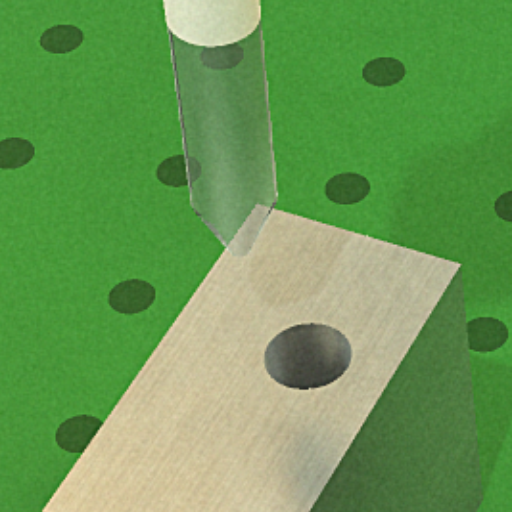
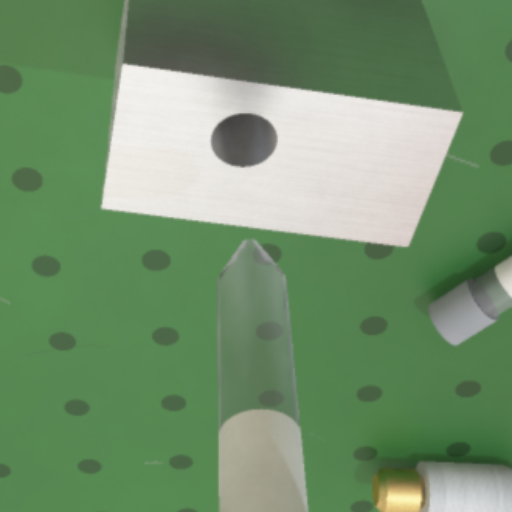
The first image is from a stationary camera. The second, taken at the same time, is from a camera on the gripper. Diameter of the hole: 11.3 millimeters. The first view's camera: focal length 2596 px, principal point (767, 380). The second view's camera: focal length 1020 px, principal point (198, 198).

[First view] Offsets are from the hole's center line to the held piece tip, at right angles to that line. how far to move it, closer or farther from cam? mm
closer, 2.5 mm
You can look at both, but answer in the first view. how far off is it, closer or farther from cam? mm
farther, 2.5 mm
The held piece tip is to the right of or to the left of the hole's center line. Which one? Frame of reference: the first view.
Left
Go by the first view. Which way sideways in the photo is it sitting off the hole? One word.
left
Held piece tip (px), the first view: (240, 249)
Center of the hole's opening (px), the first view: (307, 356)
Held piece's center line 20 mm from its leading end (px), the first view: (226, 132)
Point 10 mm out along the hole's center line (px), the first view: (299, 304)
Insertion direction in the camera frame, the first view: [-0.03, 0.64, 0.76]
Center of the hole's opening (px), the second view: (244, 140)
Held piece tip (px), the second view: (249, 245)
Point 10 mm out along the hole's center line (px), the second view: (246, 177)
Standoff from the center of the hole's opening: 19.0 mm
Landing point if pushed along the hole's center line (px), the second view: (244, 170)
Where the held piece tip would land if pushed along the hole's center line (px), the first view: (259, 349)
